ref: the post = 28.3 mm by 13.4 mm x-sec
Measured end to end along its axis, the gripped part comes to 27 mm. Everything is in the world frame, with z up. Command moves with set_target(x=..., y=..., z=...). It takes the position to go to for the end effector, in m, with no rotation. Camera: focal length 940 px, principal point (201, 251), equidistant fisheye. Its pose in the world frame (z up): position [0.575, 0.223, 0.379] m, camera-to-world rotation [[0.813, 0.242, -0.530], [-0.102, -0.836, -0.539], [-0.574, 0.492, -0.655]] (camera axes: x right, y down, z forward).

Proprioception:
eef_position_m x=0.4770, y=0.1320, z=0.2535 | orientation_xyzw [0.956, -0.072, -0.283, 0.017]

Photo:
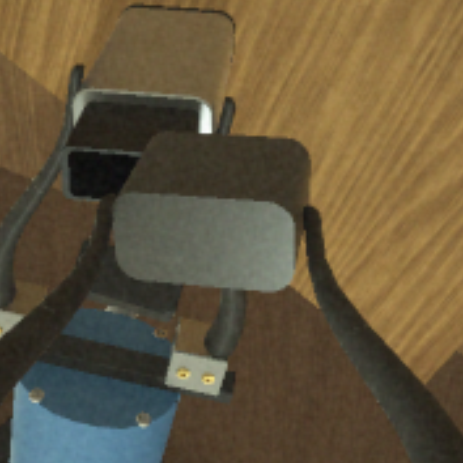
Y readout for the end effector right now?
0.1320

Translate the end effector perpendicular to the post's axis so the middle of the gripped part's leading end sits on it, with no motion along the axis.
set_target(x=0.4560, y=0.1296, z=0.2651)
